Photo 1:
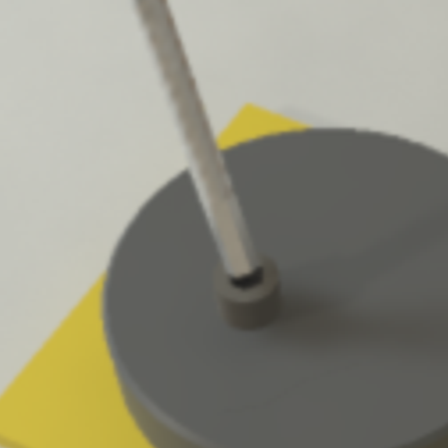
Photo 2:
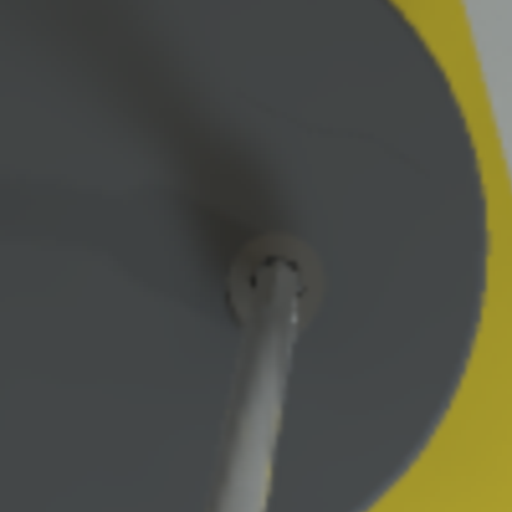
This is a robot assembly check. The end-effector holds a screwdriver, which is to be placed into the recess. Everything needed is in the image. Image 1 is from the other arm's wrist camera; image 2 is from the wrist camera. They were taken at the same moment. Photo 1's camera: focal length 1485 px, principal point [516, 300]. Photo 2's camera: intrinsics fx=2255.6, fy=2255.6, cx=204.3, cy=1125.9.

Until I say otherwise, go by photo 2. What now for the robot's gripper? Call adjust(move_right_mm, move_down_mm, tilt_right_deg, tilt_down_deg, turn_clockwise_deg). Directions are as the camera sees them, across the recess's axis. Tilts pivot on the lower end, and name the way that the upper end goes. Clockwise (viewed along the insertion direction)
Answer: adjust(0.0, -0.1, 7, -29, -22)
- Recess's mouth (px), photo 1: [245, 275]
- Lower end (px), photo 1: [243, 270]
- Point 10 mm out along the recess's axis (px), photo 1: [237, 222]
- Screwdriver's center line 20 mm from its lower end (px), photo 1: [190, 119]
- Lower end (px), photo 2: [277, 283]
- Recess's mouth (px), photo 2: [276, 284]
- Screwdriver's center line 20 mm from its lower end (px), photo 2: [259, 380]
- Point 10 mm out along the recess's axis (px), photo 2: [284, 264]
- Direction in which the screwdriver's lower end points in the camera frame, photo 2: [0.09, -0.65, 0.75]
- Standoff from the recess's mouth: 1.0 mm
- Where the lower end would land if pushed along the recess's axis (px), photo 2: [277, 285]
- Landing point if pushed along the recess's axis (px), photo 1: [244, 275]
